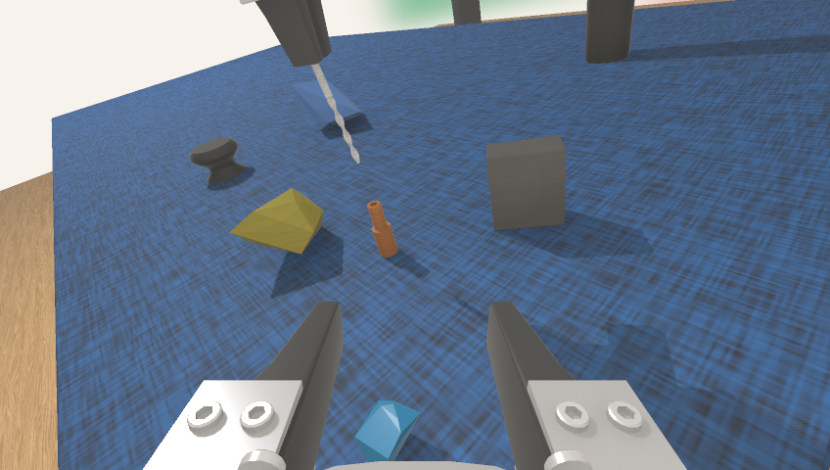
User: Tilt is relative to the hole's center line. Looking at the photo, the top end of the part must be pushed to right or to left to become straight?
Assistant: right

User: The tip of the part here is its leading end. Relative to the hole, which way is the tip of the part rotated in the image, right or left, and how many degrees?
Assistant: Right, 6 degrees

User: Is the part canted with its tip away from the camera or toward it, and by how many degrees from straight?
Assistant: Tip toward the camera, 13°

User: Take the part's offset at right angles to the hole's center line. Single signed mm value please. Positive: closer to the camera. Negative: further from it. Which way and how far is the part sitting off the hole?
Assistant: 3.7

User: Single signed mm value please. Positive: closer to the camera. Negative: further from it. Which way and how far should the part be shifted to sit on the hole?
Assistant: -3.7

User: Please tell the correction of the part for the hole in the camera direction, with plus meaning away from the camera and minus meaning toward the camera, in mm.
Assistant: +3.7 mm
